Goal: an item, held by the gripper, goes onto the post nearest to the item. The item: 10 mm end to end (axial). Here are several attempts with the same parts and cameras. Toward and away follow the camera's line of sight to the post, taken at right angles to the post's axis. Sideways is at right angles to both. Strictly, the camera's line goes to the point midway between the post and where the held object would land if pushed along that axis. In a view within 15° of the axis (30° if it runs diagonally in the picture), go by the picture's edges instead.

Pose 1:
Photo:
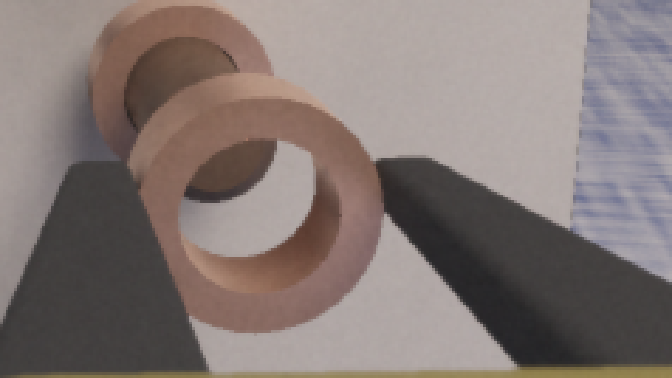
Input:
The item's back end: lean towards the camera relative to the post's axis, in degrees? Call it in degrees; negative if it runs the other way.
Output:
0.0
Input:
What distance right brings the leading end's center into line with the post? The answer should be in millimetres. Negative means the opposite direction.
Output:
0.0
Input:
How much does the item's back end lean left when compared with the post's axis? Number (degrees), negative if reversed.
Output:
0.0
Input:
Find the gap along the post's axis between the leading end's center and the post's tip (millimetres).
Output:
14.7 mm

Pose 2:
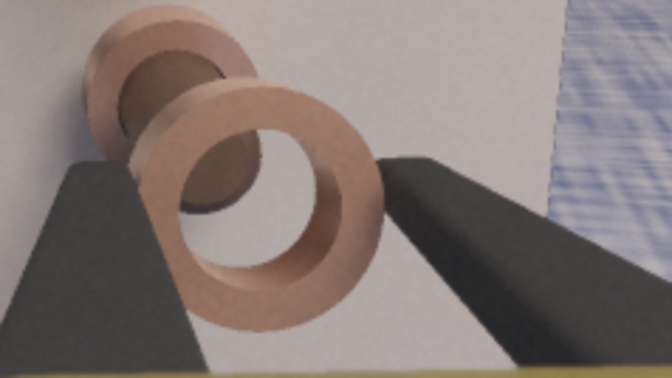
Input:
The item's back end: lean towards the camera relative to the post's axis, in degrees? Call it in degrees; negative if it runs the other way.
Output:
8.5
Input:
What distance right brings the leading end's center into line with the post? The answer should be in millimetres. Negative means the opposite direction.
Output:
-2.0
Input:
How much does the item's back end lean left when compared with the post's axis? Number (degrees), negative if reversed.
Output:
-4.7
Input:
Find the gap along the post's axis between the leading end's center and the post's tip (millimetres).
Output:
22.5 mm

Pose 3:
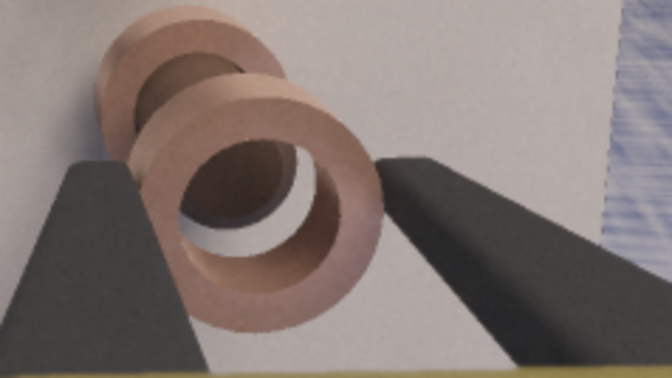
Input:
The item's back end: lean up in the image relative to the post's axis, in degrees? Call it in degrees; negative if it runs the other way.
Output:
-0.1
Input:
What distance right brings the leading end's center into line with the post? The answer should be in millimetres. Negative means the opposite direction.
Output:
0.3
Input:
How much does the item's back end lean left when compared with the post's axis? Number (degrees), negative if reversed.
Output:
0.1
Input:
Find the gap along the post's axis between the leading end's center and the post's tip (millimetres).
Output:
5.7 mm

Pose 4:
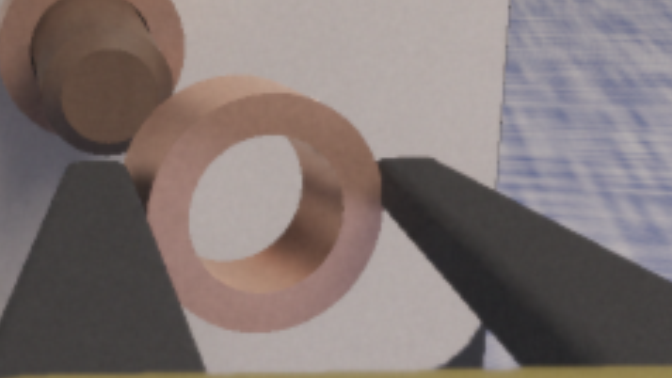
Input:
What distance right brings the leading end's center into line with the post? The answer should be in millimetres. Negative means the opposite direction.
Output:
-6.9
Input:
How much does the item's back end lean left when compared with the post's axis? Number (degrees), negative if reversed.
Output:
-9.6
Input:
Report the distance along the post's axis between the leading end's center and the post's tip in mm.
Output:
Can't tell exactly when looking along the axis: roughly 5 to 21 mm. A side view would settle it.

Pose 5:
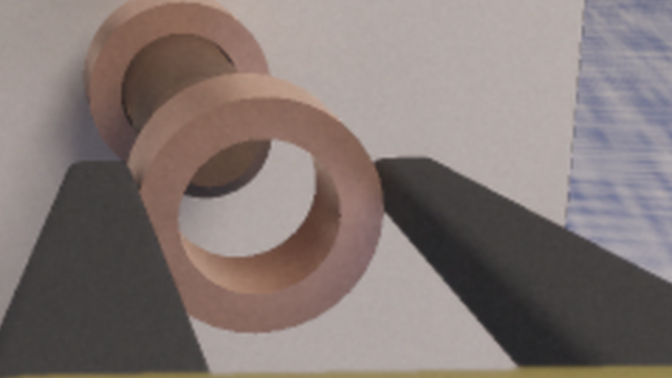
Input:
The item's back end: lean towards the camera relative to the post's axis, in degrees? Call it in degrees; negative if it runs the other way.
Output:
-0.1
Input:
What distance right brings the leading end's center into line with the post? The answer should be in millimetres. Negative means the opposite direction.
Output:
-0.2
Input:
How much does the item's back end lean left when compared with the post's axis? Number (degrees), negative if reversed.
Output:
0.0
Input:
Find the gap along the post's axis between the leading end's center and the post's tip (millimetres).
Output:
15.8 mm

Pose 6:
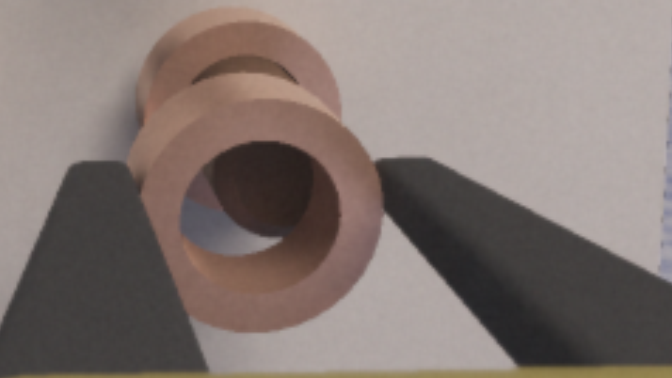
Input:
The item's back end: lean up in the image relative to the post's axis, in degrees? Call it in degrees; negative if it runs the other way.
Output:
-1.2
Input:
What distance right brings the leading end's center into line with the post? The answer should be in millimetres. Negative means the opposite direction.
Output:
5.1
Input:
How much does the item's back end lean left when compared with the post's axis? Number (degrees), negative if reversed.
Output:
-1.3
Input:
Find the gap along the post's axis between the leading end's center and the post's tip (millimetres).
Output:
0.8 mm

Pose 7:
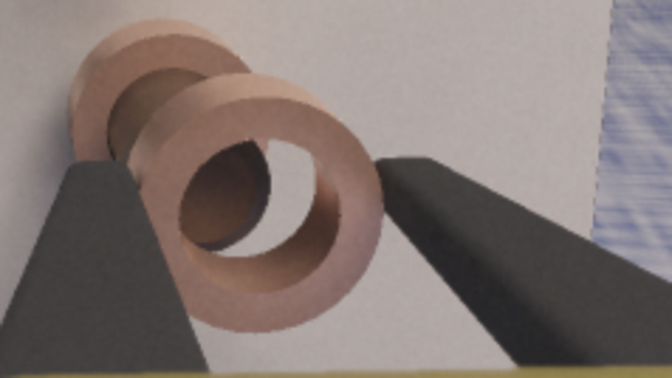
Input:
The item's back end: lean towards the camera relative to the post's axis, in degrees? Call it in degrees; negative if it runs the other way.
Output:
0.0
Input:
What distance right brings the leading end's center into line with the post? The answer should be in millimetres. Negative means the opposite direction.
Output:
-3.5
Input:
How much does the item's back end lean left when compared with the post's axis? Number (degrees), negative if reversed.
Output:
0.0
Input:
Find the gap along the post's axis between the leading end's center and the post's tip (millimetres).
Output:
0.2 mm

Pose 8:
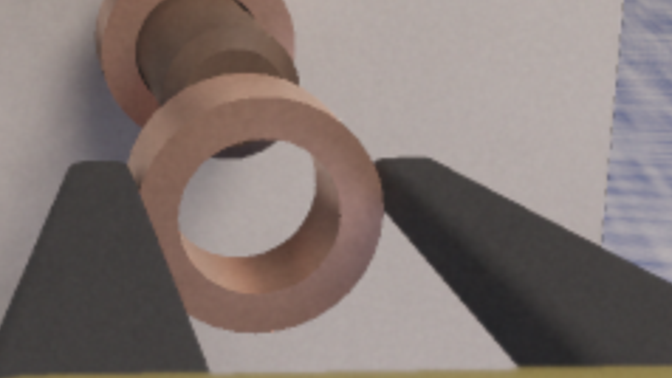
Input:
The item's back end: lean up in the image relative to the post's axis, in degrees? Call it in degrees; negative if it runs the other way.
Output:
0.0
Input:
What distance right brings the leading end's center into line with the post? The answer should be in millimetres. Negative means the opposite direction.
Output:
0.2
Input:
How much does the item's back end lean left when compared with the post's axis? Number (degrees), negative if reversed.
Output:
0.1
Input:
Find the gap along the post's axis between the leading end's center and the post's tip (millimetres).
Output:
5.8 mm
